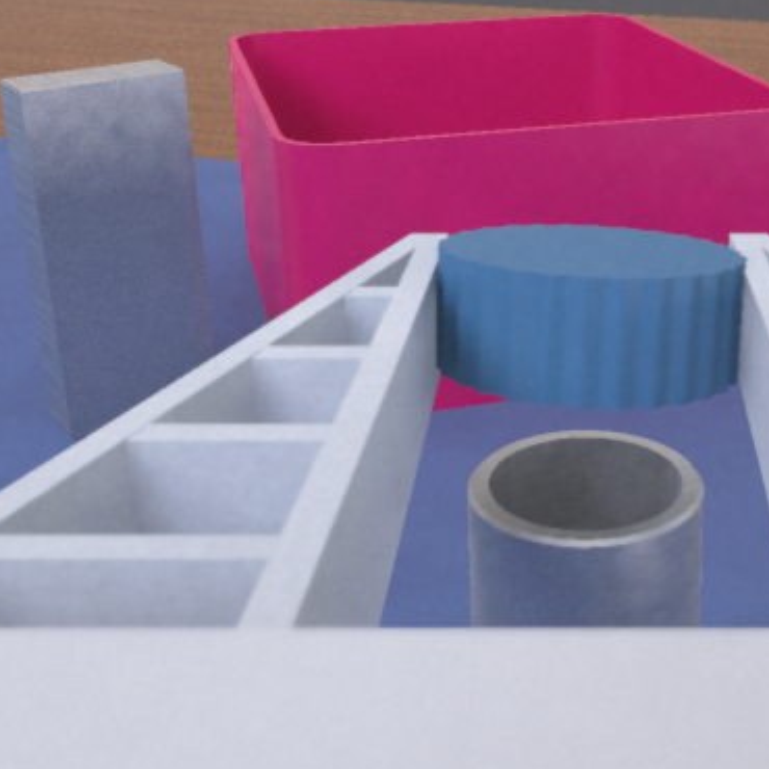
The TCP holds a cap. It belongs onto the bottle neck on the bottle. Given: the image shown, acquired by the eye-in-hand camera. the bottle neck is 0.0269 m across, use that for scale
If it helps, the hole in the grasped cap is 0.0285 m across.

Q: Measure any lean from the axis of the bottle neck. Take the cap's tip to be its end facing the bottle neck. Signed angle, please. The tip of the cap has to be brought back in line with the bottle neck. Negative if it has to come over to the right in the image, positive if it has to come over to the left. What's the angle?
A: -3°

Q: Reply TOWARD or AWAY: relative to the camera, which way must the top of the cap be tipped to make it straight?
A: TOWARD

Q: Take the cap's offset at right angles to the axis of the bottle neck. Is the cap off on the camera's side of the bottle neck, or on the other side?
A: the other side

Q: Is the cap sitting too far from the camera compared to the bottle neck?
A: Yes
